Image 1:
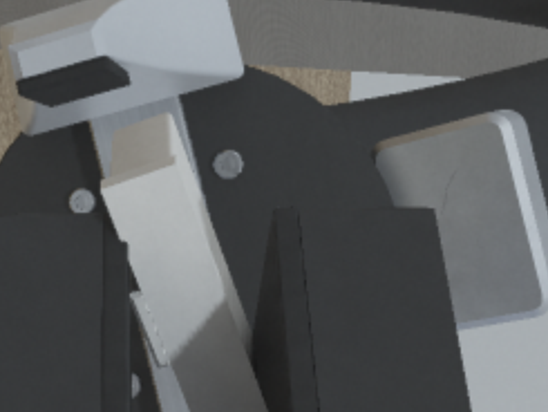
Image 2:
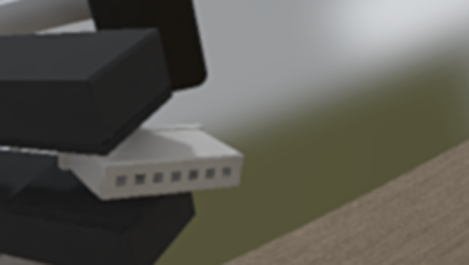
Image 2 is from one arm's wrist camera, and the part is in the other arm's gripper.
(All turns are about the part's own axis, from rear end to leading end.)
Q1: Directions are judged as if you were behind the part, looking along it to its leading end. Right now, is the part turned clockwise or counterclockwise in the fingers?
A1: Counterclockwise
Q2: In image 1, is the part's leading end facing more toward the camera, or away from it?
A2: Away
